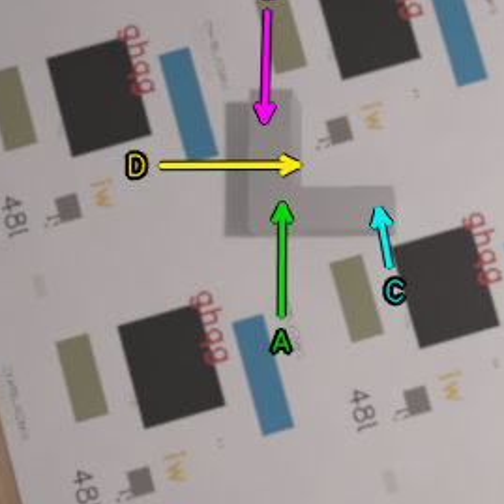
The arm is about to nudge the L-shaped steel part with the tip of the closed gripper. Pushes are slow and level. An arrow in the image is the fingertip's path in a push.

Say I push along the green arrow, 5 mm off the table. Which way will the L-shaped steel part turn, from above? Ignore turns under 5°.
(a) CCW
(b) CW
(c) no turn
b
